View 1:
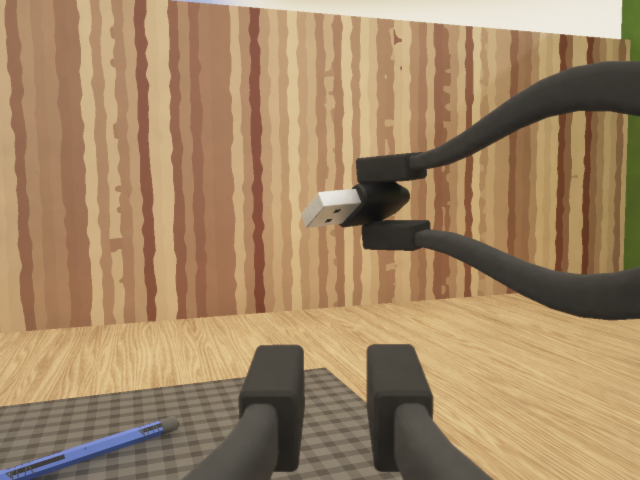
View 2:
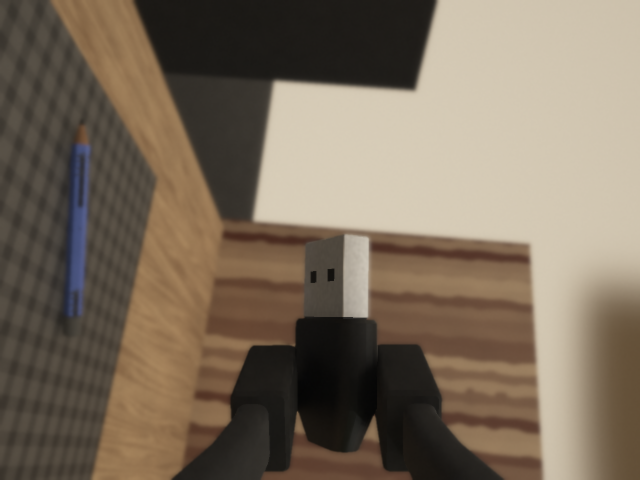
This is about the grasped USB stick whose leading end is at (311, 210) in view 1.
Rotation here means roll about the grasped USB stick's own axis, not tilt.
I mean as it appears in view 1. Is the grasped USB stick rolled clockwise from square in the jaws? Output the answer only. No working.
no
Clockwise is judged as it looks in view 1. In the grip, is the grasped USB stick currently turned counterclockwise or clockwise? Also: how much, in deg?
counterclockwise, 30.7°
